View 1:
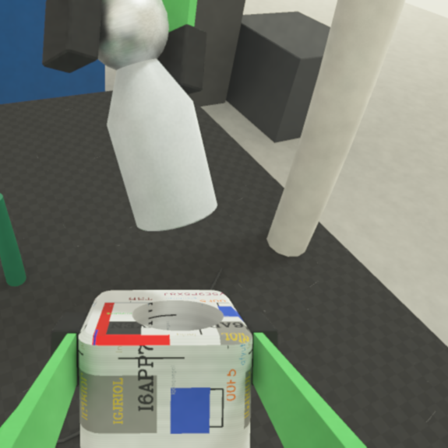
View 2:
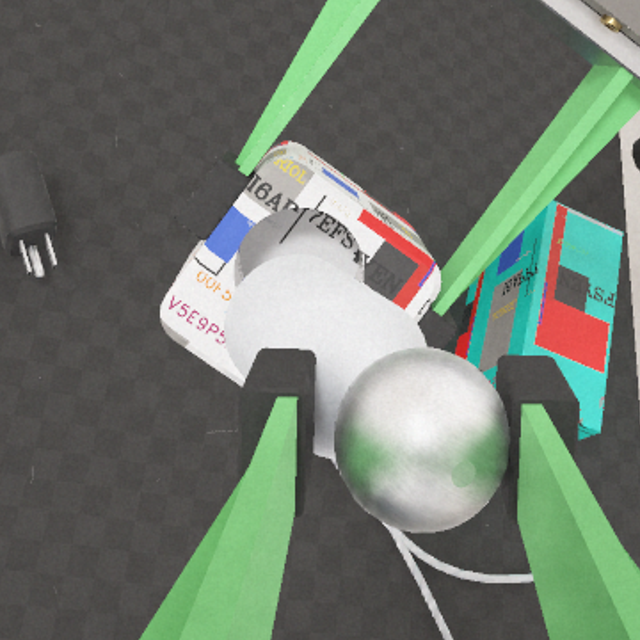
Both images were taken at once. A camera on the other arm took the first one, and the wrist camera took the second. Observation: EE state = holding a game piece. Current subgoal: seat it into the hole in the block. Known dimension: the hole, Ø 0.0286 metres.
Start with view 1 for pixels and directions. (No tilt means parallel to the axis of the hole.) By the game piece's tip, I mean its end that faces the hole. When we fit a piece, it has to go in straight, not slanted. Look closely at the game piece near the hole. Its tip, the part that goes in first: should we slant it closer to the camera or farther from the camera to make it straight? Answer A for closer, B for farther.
A
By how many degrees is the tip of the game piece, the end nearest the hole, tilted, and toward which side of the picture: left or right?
15° to the right
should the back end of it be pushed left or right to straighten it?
right
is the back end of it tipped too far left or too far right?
left
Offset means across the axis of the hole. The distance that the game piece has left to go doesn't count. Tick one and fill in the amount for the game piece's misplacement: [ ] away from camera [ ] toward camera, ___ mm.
Away from camera, 2.6 mm
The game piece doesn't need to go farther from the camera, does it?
No, it doesn't.
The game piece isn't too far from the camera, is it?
Yes, it is.
